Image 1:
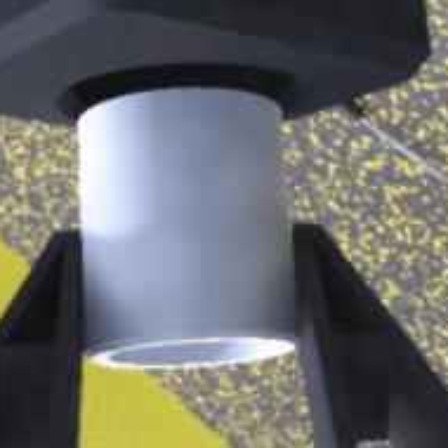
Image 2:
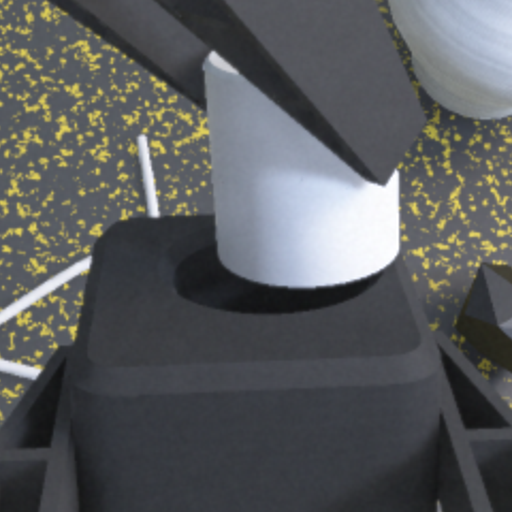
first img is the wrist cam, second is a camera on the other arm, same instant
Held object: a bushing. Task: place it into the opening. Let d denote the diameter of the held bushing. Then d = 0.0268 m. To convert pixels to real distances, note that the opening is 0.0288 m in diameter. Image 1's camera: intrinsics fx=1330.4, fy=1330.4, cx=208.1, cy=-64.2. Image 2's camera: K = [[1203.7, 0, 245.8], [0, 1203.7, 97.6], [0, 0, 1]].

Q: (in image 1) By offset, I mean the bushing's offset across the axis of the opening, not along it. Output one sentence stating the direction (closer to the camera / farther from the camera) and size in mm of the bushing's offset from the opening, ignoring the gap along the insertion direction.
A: The bushing is 6.8 mm farther from the camera.
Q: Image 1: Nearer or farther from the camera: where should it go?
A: nearer
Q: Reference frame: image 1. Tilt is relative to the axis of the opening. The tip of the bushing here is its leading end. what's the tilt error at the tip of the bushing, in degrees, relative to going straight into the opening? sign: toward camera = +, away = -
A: -1.9°
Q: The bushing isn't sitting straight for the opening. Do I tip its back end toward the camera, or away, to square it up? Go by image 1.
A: Away
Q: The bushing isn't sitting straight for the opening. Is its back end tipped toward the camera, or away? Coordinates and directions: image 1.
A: Toward
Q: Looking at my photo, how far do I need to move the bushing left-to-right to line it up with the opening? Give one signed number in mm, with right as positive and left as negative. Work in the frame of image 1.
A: +0.6 mm
